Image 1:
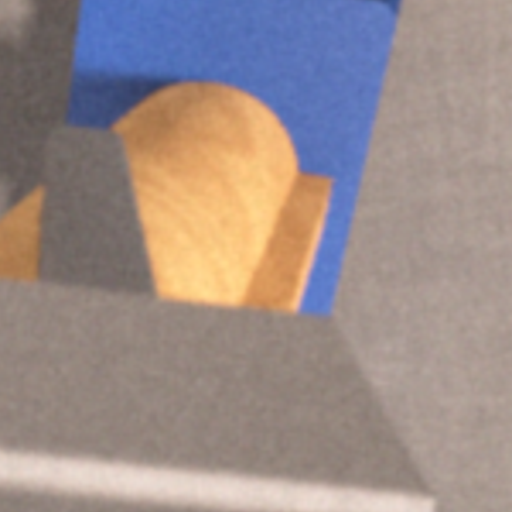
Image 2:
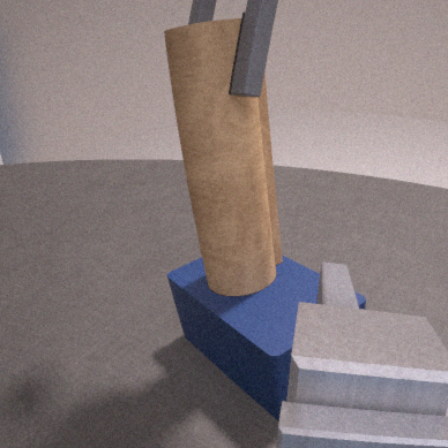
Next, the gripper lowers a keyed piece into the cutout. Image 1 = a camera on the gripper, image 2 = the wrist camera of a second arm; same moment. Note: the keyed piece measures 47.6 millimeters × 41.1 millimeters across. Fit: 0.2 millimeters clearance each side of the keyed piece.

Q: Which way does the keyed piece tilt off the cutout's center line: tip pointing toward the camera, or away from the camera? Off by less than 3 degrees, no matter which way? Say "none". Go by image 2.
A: none
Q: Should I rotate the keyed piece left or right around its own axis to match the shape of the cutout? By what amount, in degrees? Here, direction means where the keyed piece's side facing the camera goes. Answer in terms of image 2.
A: 0 degrees
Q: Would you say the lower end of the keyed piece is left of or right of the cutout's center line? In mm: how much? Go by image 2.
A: 0.1 mm right
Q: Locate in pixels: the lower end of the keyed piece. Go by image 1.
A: (201, 177)
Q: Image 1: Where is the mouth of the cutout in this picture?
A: (201, 177)
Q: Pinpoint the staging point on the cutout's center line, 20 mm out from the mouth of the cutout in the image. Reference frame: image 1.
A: (183, 201)
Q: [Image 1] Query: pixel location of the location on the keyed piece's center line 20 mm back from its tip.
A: (183, 201)
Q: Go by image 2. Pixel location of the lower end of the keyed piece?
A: (241, 276)
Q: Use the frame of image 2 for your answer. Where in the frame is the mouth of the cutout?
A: (241, 276)
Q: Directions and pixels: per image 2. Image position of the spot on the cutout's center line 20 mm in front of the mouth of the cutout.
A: (236, 246)
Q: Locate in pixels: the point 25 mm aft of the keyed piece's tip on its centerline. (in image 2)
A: (235, 238)
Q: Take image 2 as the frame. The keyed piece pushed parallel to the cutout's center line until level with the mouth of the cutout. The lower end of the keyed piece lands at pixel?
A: (241, 276)
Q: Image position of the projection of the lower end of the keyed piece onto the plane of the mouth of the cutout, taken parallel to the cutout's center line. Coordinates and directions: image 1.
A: (201, 177)
